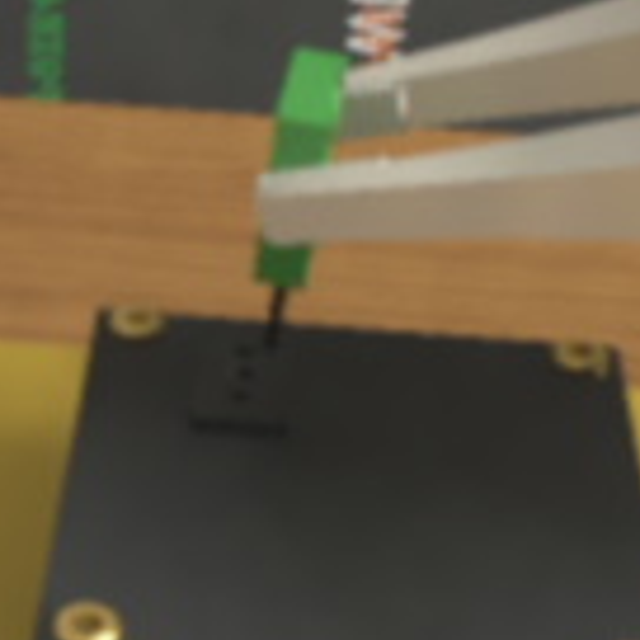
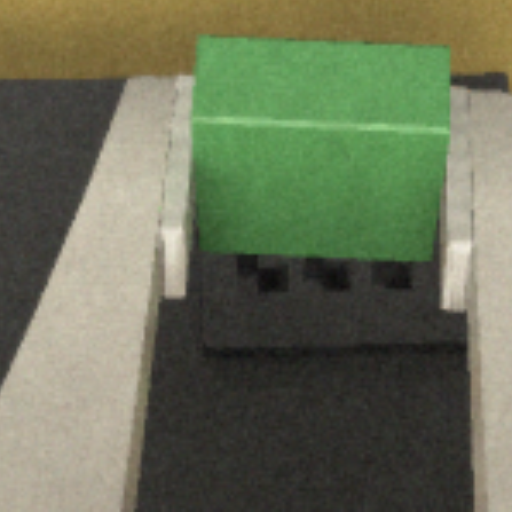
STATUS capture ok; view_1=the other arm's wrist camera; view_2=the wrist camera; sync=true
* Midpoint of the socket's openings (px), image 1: [243, 371]
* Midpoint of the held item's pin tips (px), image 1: [275, 322]
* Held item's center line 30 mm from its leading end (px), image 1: [309, 101]
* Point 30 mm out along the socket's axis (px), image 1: [259, 149]
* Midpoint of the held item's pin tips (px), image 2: [314, 270]
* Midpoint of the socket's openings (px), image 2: [335, 276]
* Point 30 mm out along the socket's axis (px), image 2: [374, 89]
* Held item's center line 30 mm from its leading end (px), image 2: [321, 96]
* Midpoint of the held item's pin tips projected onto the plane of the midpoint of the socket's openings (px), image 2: [305, 318]
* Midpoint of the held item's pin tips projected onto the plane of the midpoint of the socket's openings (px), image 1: [270, 385]
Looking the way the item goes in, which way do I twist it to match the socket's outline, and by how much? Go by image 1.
Counterclockwise, 5.7°
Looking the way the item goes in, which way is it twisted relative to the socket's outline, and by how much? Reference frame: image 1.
Clockwise, 5.7°
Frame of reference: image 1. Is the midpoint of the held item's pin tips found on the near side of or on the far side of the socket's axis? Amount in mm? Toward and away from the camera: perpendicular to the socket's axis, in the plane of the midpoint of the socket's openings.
Near side, 2.6 mm
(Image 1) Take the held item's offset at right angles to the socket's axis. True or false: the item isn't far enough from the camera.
True
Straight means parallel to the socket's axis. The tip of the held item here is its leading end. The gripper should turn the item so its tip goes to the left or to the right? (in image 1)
So the tip goes to the right.
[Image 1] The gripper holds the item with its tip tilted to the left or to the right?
The tip is tilted to the left.
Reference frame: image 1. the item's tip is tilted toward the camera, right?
no
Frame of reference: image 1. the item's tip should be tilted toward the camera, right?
yes
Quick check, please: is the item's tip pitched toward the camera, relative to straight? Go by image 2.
No
